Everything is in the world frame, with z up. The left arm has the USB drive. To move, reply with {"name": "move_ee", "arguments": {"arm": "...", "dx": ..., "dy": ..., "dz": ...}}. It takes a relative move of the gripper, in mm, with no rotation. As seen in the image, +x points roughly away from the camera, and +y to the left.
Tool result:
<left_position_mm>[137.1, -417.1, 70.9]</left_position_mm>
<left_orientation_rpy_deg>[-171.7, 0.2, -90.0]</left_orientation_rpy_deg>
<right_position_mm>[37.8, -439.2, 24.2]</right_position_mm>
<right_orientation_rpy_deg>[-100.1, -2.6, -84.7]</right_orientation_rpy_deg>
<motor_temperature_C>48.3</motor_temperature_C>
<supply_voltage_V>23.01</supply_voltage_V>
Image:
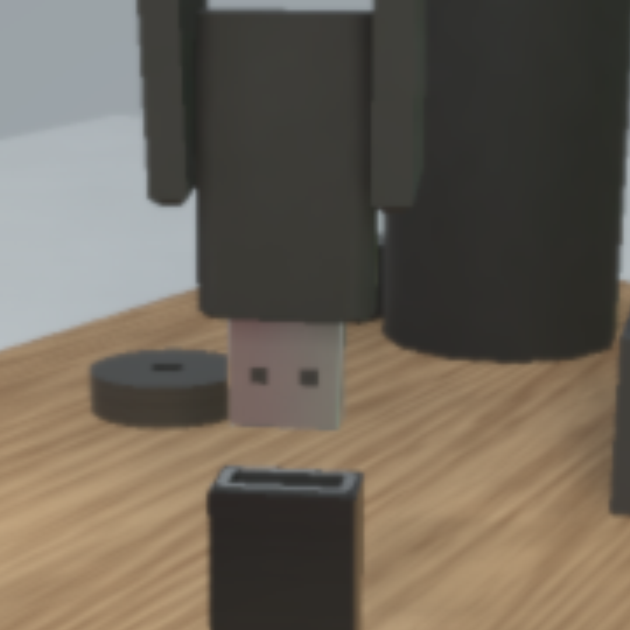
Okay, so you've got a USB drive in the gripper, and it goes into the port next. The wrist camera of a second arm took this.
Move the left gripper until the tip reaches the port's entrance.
{"name": "move_ee", "arguments": {"arm": "left", "dx": 0.1, "dy": 0.0, "dz": -6.4}}
